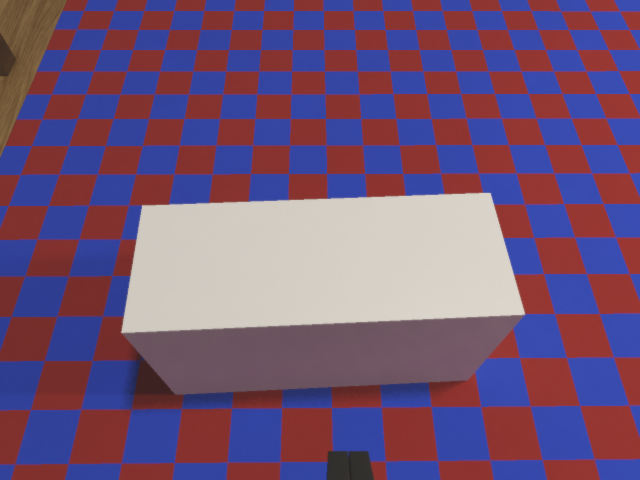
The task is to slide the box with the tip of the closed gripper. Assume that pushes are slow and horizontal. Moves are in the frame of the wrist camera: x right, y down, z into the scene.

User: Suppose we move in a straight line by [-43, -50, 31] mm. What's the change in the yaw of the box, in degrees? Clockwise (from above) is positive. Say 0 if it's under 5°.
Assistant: 18
